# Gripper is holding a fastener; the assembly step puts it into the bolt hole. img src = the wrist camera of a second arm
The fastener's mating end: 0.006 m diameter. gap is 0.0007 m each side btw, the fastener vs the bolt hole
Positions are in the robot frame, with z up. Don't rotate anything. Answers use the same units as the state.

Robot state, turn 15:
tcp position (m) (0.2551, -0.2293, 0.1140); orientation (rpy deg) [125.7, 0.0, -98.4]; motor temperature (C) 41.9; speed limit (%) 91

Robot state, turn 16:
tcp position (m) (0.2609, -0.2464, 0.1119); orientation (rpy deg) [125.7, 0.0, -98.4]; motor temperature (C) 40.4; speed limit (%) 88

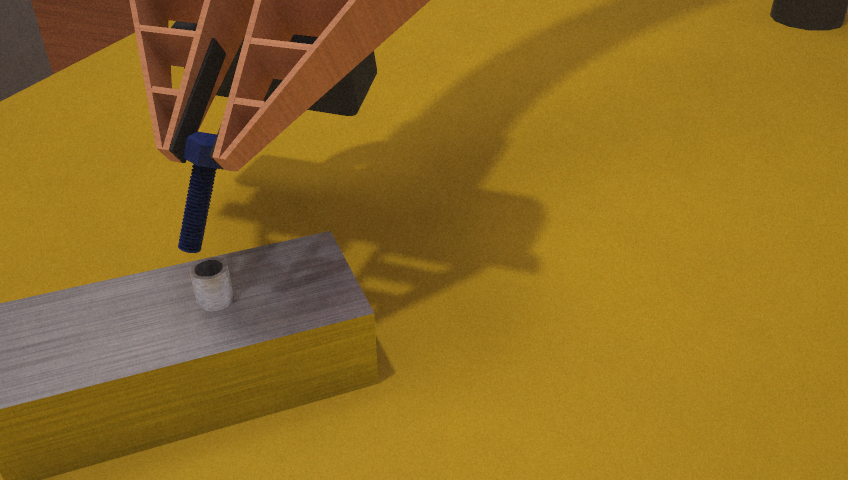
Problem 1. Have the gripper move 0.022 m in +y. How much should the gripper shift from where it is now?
(0.0000, 0.0220, 0.0000)
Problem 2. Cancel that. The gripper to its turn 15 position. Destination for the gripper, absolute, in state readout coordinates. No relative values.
(0.2551, -0.2293, 0.1140)
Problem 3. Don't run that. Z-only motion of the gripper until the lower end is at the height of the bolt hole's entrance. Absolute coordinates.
(0.2609, -0.2464, 0.1040)
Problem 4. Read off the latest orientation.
[125.7, 0.0, -98.4]
